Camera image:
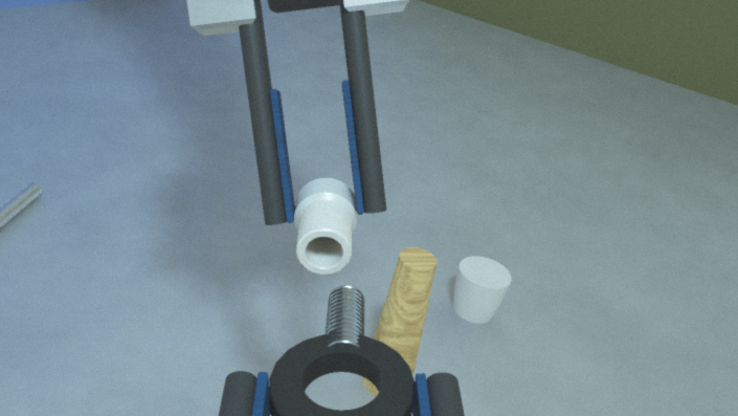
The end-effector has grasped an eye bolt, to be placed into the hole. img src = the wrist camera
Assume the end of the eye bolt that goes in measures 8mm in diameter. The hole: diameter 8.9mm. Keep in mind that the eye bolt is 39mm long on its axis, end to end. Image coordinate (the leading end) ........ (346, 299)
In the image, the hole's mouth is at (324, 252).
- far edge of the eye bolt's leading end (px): (346, 314)
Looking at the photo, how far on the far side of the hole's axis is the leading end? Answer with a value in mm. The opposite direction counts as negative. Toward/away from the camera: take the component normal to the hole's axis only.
-0.3
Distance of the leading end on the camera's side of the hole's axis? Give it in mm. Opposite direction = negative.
+0.3
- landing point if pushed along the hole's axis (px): (346, 252)
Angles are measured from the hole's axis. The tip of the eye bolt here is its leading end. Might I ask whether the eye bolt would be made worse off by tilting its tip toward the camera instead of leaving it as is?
No
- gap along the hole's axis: 17.6 mm
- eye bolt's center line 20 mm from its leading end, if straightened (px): (347, 368)
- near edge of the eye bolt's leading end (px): (346, 285)
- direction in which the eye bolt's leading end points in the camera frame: [0.04, -0.47, 0.88]
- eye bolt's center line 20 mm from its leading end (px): (343, 365)
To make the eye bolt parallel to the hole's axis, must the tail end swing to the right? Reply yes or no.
yes
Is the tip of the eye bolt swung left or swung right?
It's swung right.
